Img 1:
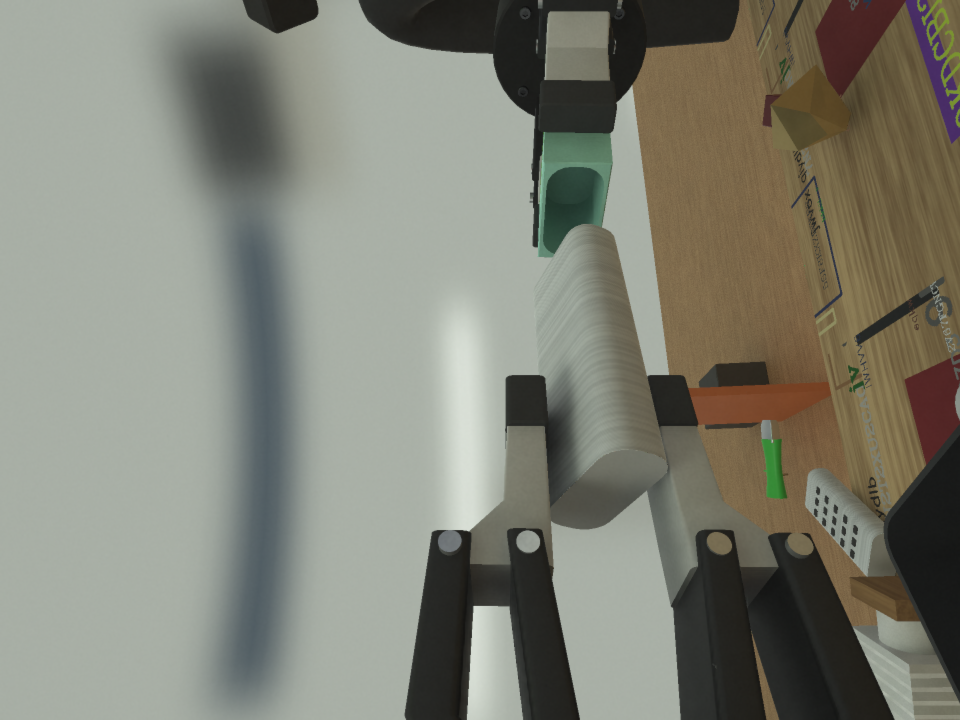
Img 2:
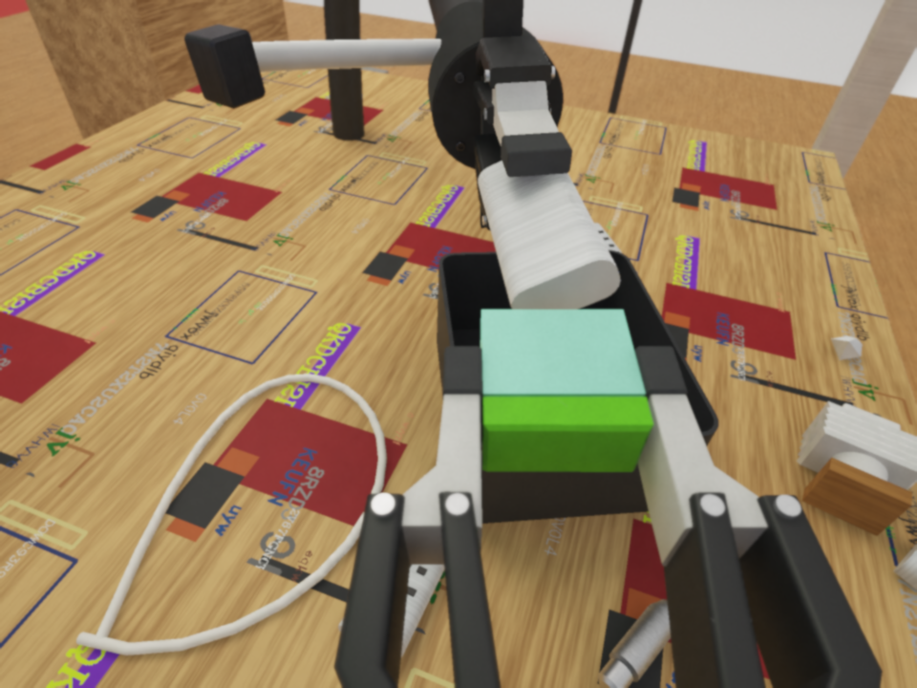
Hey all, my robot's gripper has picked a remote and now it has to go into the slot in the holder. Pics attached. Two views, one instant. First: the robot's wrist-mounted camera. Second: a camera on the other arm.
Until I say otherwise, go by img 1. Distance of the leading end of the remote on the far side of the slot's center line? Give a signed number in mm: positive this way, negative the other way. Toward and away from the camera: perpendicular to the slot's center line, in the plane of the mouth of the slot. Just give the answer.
7
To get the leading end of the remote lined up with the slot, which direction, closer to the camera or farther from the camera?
Closer
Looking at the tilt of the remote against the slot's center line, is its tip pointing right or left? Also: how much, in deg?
Left, 4°
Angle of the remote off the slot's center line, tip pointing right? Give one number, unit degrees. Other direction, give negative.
-4
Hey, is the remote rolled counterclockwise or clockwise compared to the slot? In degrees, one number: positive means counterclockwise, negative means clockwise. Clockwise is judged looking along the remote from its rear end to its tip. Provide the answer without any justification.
-24
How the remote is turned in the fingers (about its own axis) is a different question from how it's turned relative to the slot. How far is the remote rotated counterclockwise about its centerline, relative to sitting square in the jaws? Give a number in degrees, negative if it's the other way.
-24
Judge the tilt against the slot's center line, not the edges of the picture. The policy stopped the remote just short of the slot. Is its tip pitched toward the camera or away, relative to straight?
Its tip is pitched away from the camera.
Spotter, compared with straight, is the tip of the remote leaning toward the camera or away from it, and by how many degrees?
Away from the camera, 6°
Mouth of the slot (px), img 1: (572, 214)
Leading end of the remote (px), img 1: (572, 269)
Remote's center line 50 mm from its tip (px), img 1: (589, 387)
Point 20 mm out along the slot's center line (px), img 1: (572, 256)
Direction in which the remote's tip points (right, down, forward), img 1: [0.02, -0.72, 0.69]
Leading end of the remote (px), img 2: (565, 294)
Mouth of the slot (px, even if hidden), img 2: (548, 334)
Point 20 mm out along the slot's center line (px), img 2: (541, 288)
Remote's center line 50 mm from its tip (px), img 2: (533, 211)
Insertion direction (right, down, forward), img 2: [-0.01, 0.74, -0.67]
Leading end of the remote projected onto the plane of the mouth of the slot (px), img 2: (572, 335)
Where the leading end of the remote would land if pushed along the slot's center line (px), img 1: (572, 231)
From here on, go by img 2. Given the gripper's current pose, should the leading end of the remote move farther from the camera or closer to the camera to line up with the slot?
Closer
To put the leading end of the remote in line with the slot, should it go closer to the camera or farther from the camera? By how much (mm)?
Closer, 2 mm
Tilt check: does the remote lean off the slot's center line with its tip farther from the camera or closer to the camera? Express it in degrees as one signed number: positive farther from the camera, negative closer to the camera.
-2
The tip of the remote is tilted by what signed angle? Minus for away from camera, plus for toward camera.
+2°
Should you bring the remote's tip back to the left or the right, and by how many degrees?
The left, 7°
